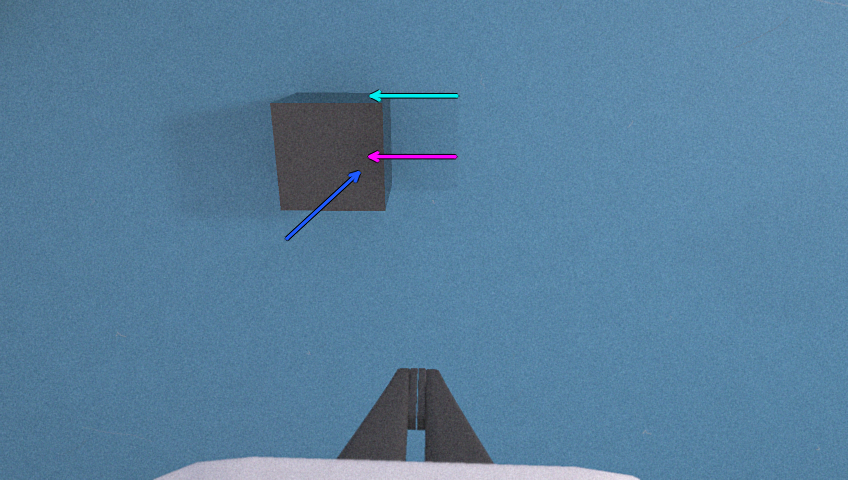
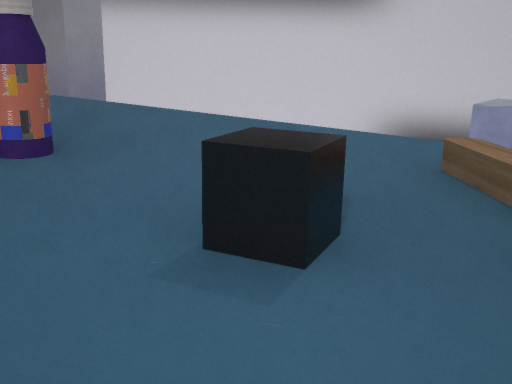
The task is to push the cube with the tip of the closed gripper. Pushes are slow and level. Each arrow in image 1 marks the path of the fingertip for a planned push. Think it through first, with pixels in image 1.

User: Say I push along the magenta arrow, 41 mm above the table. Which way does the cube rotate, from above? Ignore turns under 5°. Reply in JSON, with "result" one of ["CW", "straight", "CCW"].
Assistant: Center of mass: [338, 148]
Path: [455, 156] to [369, 156]
Looking along the push, its line passes 1 mm left of the center of mass.
That leaves almost no lever to turn it.
Answer: {"result": "straight"}
